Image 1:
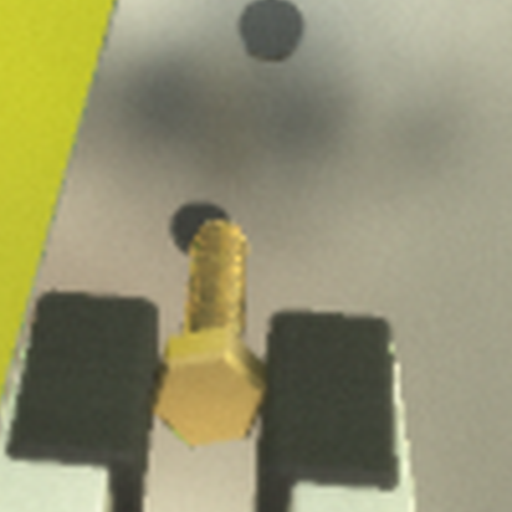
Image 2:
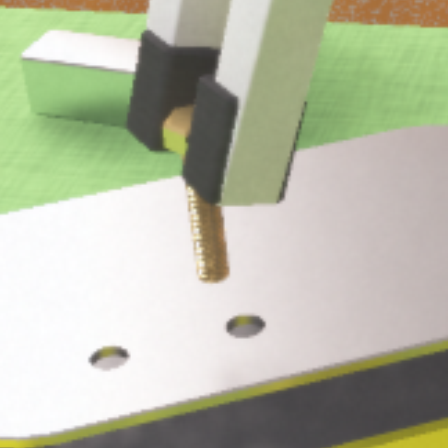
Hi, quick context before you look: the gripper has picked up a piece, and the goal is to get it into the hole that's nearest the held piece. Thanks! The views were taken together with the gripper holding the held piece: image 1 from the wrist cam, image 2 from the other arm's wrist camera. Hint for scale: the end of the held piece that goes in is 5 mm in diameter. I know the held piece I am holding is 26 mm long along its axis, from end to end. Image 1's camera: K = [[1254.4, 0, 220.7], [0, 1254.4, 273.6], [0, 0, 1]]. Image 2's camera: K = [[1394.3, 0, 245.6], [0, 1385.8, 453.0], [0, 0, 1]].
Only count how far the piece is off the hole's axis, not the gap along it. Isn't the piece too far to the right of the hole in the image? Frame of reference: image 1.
Yes
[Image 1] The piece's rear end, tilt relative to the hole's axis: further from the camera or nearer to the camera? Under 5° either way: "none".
none
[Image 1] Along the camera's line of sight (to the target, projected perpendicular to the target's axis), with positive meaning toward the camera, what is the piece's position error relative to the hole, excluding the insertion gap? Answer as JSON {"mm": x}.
{"mm": 3.3}
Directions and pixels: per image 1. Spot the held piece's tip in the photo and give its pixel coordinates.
(220, 244)
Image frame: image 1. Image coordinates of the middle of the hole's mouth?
(200, 229)
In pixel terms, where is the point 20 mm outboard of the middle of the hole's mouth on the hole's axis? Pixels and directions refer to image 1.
(189, 331)
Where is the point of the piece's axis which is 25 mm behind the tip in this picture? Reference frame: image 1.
(208, 395)
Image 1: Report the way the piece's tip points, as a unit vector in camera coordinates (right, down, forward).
[0.03, -0.46, 0.89]
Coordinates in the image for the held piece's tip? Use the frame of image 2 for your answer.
(213, 275)
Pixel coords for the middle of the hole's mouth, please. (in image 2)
(245, 326)
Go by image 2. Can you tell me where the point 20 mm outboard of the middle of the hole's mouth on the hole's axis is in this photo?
(232, 213)
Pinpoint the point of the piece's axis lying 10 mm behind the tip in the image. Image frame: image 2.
(206, 217)
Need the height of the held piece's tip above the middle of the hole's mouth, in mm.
9.6 mm
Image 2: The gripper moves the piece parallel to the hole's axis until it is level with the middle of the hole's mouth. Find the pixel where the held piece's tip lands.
(220, 327)
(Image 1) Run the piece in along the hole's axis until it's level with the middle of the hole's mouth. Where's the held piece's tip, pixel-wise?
(223, 201)
